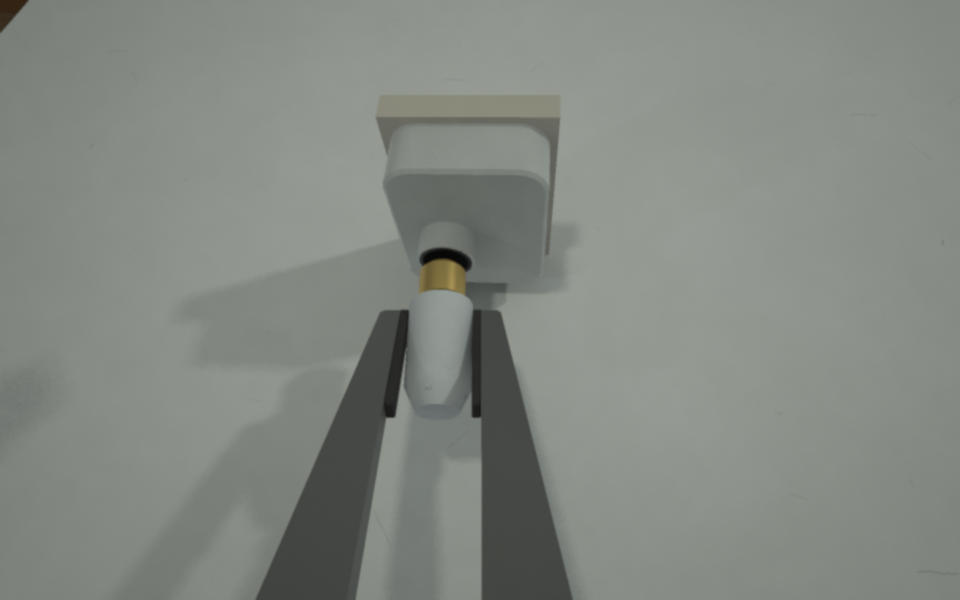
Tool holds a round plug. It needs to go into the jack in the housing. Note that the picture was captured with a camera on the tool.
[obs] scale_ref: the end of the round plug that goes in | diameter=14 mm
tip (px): [443, 268]
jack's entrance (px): [445, 262]
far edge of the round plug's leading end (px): [442, 276]
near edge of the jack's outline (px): [447, 249]
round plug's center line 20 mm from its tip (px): [440, 324]
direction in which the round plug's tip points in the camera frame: [0.00, -0.85, 0.52]
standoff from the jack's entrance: 4.7 mm
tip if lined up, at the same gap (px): [444, 274]
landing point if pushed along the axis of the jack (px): [444, 255]
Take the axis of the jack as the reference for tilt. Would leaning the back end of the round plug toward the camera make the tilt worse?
Yes
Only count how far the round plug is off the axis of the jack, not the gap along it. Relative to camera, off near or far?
Near
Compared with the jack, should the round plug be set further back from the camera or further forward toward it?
Further back
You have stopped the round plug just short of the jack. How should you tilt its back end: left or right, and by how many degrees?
Left, 3°
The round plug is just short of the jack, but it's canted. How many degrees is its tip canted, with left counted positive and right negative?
+3°
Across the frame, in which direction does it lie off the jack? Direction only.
left
